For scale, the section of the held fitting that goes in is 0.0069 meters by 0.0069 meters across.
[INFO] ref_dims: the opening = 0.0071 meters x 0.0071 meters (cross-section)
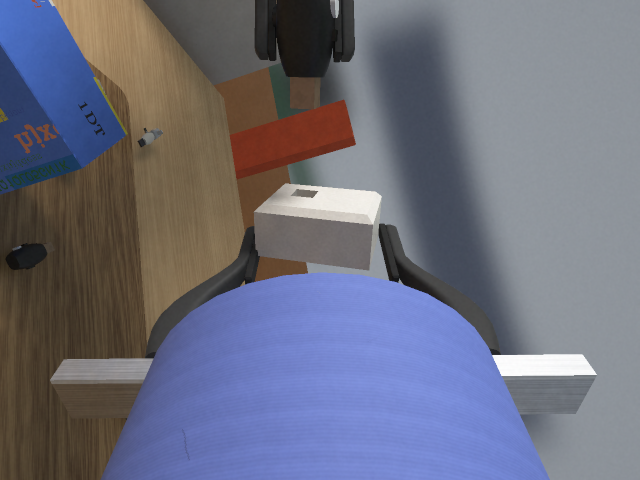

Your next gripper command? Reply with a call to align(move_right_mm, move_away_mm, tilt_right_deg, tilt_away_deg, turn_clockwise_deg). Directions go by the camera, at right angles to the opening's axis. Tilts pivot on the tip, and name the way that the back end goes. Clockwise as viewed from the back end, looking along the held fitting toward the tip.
align(0.0, 0.1, 0, 0, 0)
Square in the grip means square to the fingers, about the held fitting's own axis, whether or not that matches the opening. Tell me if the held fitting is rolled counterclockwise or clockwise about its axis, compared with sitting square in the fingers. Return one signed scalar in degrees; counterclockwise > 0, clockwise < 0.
-16
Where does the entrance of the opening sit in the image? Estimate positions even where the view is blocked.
(304, 193)
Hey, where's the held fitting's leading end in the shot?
(305, 107)
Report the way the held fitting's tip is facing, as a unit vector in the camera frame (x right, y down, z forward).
[-0.02, 0.91, 0.41]
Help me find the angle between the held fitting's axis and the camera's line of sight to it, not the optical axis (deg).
84°
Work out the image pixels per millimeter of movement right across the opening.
3.2
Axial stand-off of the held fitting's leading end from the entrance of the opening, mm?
25.4 mm
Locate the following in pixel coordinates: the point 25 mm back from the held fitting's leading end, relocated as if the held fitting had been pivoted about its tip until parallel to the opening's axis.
(306, 6)
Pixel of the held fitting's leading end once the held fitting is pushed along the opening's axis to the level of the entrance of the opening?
(304, 193)
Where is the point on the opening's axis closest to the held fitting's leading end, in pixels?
(305, 107)
